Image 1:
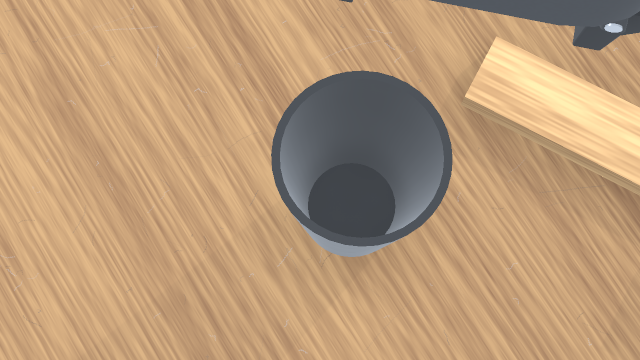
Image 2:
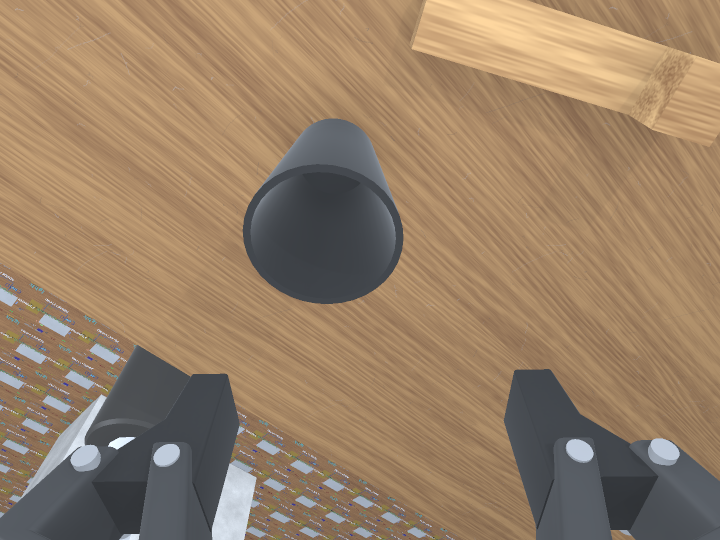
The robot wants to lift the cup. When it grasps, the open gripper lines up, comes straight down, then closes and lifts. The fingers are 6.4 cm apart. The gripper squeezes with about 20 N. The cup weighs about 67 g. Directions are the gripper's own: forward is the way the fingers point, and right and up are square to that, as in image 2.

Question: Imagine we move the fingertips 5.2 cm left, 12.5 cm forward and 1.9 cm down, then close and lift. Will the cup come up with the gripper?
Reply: Yes

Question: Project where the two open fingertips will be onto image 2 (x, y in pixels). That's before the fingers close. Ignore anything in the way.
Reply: [189, 223] and [324, 220]
